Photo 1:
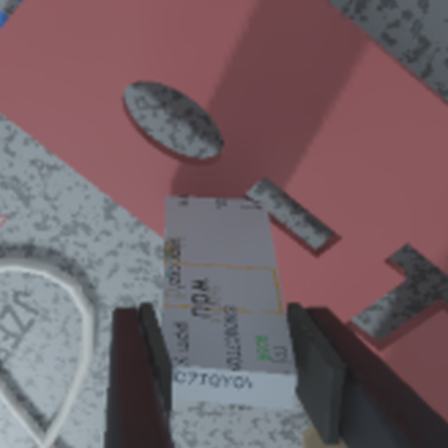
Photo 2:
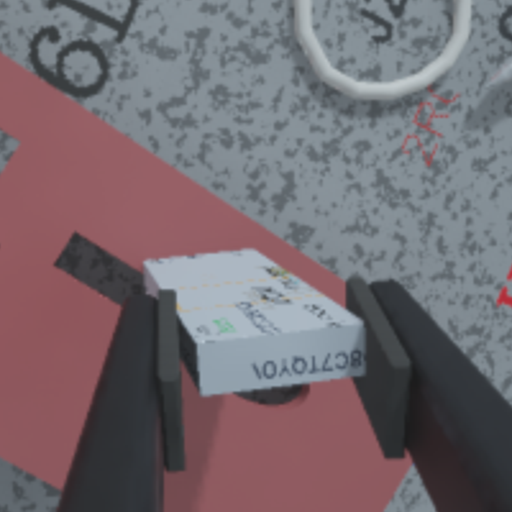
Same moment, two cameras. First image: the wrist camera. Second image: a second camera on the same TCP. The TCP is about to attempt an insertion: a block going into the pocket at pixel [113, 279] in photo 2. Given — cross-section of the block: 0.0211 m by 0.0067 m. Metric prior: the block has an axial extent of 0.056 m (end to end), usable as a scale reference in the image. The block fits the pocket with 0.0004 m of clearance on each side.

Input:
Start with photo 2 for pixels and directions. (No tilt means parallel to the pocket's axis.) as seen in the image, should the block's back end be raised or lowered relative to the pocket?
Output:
it should be raised.
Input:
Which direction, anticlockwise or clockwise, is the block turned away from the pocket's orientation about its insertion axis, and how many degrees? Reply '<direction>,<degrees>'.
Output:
anticlockwise,38
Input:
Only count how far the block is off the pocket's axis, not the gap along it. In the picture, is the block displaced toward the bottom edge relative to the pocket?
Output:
No
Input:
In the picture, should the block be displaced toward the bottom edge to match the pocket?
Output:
Yes
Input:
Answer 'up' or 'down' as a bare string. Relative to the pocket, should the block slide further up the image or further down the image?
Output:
down
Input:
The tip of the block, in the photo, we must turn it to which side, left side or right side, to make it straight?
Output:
left
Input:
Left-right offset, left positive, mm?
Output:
-16.2 mm
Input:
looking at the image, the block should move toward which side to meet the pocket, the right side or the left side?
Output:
the left side
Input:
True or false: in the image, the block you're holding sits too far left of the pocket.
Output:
False
